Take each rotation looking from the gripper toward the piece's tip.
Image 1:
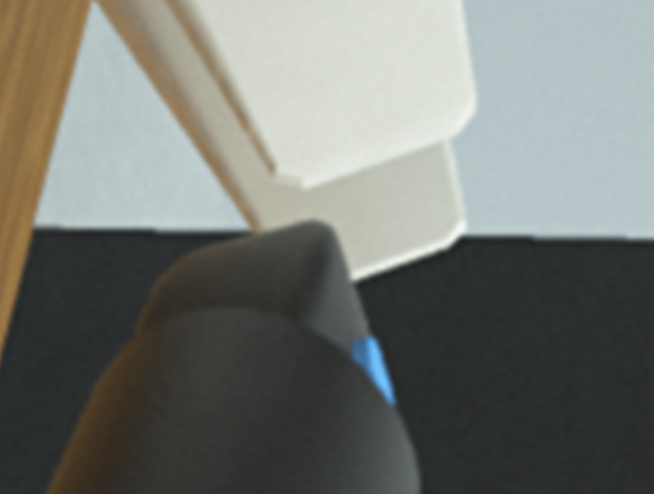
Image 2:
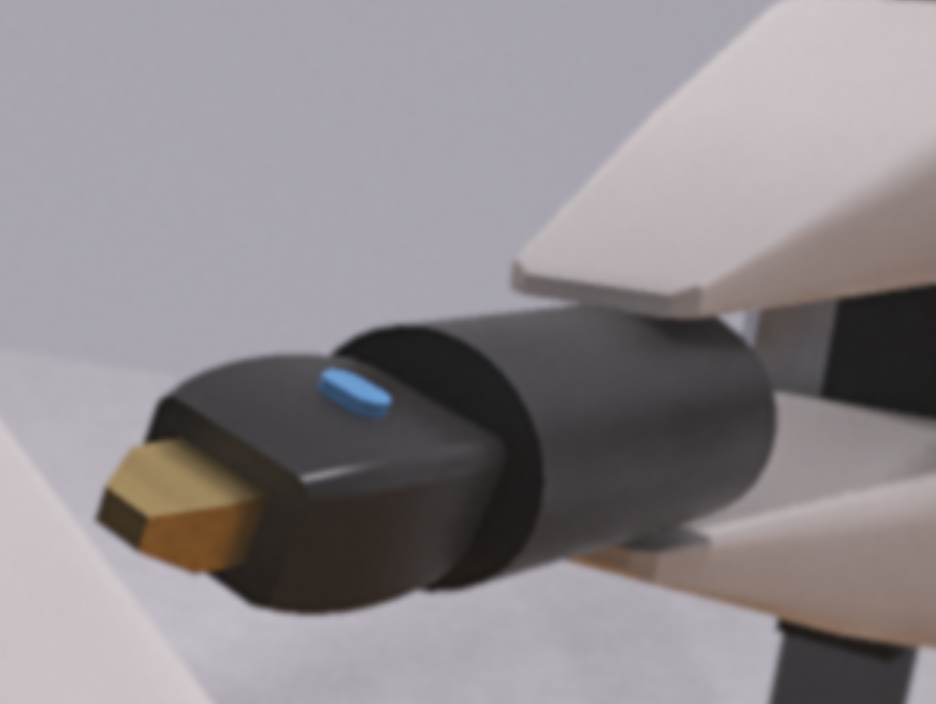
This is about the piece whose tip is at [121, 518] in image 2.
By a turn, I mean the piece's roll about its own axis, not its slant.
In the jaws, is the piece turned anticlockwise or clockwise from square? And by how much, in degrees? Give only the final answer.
15.6° anticlockwise
